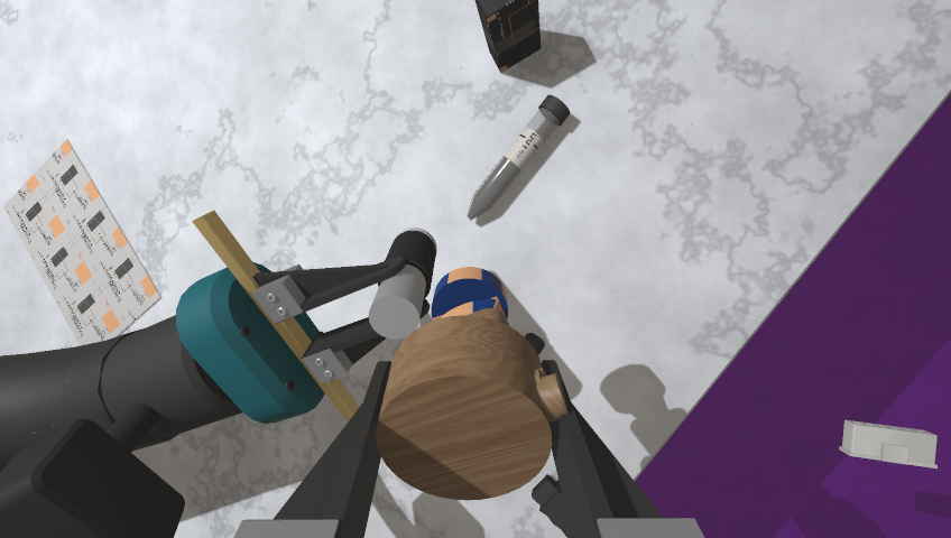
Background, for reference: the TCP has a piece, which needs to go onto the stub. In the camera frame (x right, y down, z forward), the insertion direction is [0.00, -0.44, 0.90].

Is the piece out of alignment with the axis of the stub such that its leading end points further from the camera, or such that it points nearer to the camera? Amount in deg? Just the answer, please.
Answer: Nearer, 2 deg

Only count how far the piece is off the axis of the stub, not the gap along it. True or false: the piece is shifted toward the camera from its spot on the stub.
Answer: True

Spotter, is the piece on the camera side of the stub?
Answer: Yes

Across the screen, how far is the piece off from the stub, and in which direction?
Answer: 29.3 mm to the right

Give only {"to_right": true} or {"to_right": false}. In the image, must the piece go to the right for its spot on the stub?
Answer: {"to_right": false}

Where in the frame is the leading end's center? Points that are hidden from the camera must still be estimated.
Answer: (470,299)

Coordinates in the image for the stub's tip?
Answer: (394,318)

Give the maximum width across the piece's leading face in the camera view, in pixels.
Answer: 73 px

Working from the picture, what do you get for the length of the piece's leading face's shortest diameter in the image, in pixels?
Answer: 63 px

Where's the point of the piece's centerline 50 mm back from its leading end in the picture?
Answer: (465,388)

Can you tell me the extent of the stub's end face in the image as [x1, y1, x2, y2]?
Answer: [368, 295, 419, 339]

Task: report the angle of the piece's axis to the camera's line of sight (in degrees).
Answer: 30 deg

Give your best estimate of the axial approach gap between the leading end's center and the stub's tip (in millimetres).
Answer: 2.9 mm

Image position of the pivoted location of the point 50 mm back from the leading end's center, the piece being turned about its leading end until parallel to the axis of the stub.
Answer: (472,384)

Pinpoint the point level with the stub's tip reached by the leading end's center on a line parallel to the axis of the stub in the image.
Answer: (470,295)
